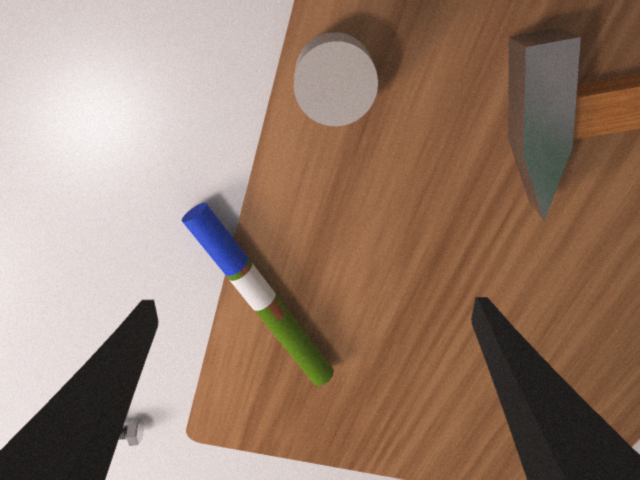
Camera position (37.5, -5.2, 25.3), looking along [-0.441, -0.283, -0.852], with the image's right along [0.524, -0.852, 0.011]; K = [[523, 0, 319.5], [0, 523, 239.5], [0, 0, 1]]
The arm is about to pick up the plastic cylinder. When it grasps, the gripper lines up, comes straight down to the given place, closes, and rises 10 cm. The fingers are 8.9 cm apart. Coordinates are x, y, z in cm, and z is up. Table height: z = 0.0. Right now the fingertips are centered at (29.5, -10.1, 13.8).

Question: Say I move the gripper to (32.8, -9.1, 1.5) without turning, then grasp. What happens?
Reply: It's held firmly, and lifts cleanly.
